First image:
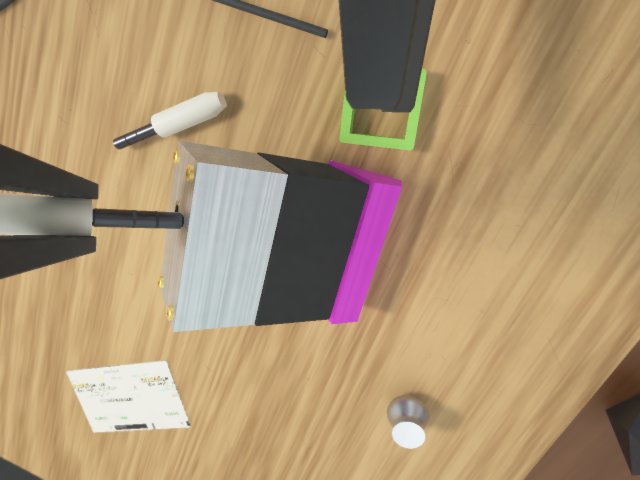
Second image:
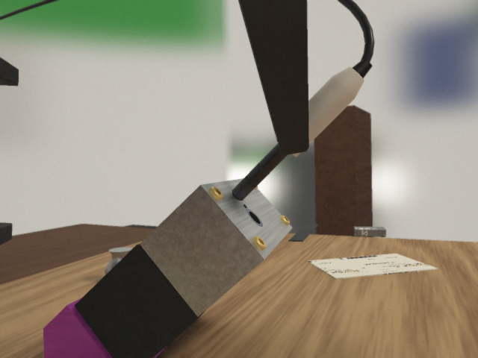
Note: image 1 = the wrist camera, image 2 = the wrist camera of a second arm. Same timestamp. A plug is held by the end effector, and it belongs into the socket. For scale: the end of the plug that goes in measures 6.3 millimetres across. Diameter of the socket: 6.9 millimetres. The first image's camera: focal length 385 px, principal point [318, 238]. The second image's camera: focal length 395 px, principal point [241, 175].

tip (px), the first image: [182, 220]
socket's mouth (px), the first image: [176, 212]
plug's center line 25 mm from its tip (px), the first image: [107, 218]
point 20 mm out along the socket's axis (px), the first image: [121, 209]
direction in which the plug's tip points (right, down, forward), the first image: [0.83, 0.01, 0.56]
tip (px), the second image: [236, 196]
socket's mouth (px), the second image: [254, 217]
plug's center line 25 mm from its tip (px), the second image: [277, 155]
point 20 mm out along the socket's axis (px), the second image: [289, 186]
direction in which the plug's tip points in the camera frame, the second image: [-0.68, 0.70, 0.21]
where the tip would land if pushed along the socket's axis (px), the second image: [235, 197]
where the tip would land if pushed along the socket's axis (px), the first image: [183, 220]
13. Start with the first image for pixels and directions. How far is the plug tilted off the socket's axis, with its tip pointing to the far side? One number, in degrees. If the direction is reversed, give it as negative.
2.1
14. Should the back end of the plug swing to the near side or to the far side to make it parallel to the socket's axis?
far side
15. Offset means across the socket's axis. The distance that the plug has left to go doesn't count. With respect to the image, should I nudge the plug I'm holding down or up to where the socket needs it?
up
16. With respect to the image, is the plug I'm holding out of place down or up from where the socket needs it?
down
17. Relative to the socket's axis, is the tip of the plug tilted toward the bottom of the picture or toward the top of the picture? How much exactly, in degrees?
up, 1.1 degrees
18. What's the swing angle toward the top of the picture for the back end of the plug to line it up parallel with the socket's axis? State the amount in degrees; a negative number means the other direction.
1.1
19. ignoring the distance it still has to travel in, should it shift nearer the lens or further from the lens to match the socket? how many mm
further from the lens, 12 mm
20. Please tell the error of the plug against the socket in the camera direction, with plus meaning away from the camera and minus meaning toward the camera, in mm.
-12 mm
